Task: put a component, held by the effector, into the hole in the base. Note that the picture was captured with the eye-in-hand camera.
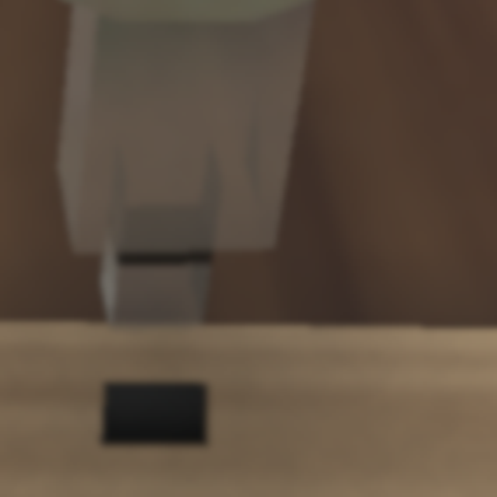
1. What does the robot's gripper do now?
Tilt the component's upper end 6 degrees to the left and 3 degrees nearer to the camera, pivoting on its lower end. Roll it 10 degrees clockwise, as seen from its upper end. Shift the component 3.7 mm nearer to the camera. Then guide it straight in.
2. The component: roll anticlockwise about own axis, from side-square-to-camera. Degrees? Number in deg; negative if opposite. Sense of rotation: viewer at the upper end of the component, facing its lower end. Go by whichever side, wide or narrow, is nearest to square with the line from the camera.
+14
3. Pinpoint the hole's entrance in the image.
(155, 413)
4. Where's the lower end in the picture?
(150, 306)
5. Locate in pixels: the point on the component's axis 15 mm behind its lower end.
(180, 69)
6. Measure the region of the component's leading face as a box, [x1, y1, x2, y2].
[101, 282, 201, 332]
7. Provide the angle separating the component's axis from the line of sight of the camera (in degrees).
50 degrees
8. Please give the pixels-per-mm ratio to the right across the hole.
19.0
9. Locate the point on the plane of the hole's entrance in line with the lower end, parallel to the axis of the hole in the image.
(150, 360)
